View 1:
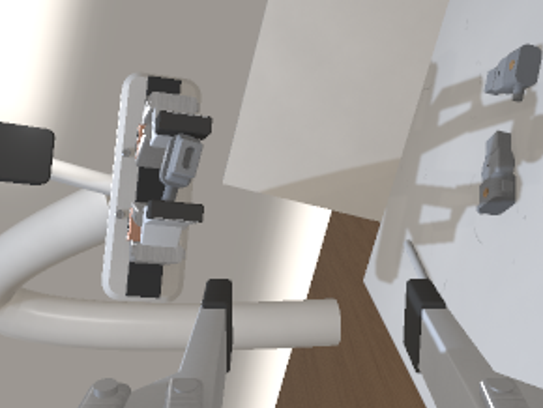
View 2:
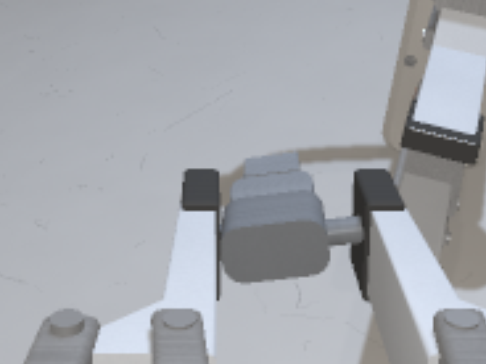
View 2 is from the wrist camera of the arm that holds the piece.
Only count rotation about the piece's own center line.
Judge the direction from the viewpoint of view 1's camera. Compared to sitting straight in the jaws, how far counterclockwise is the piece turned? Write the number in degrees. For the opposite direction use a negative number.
-9.0
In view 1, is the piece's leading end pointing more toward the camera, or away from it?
Toward
